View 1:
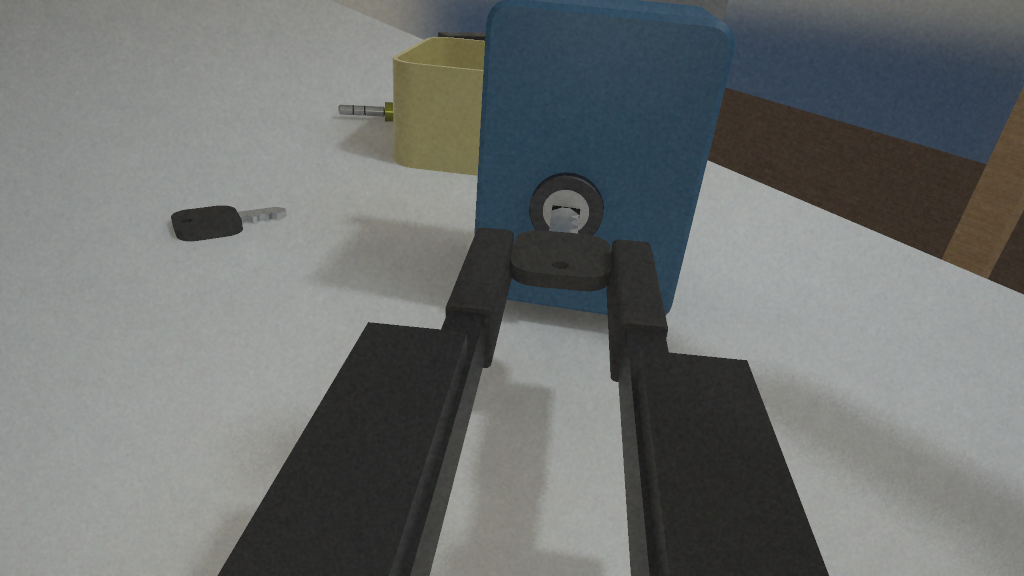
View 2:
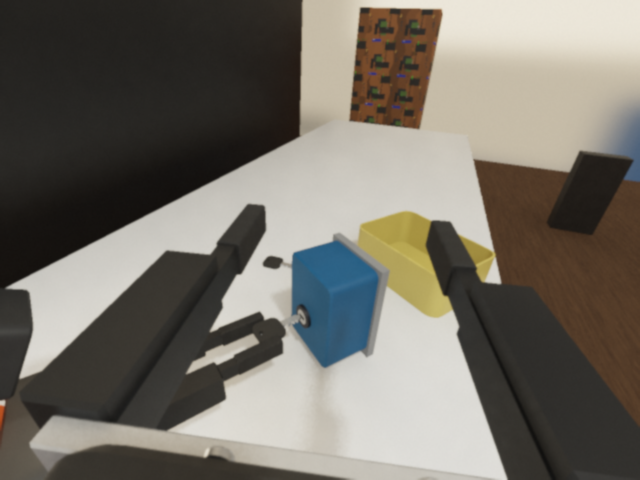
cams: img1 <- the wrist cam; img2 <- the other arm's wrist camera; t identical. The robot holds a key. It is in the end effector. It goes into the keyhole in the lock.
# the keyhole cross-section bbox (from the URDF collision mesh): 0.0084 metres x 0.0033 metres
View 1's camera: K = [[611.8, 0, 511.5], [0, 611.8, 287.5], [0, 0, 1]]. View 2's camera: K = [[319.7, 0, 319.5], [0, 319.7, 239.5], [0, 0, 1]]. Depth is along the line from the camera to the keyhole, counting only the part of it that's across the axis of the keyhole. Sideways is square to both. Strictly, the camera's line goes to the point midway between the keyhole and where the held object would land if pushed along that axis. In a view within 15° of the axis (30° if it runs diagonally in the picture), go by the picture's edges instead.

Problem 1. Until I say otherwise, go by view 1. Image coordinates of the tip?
(565, 212)
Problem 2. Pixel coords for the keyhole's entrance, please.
(565, 212)
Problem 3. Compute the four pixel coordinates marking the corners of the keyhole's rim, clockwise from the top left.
(552, 204), (580, 208), (579, 219), (551, 215)
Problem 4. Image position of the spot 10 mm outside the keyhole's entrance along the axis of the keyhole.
(562, 224)
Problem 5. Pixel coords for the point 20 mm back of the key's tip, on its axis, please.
(562, 240)
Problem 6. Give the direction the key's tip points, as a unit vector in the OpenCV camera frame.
[0.11, -0.48, 0.87]
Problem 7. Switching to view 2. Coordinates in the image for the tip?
(300, 317)
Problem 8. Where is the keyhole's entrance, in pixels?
(301, 316)
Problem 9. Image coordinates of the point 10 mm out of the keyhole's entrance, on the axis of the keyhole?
(292, 320)
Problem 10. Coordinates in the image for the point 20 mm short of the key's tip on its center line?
(280, 325)
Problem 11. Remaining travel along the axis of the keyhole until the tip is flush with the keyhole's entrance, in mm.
1.8 mm
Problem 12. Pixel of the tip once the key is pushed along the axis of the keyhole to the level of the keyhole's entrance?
(301, 316)
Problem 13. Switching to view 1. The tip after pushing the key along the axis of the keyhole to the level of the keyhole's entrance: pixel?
(565, 210)
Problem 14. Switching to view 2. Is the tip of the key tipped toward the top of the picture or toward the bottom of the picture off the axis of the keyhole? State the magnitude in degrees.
2° up
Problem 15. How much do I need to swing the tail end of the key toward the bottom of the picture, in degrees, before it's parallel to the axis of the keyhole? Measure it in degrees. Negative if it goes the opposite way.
-2
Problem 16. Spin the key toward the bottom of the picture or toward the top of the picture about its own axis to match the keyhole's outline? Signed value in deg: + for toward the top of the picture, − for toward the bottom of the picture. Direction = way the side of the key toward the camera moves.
-2
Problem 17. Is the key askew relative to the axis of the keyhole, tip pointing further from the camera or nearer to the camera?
further
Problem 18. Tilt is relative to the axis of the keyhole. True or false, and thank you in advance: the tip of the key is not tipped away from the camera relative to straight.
False
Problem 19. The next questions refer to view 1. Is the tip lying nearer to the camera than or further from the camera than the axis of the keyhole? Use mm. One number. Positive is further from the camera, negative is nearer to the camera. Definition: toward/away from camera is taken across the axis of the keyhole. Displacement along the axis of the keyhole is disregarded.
-0.6
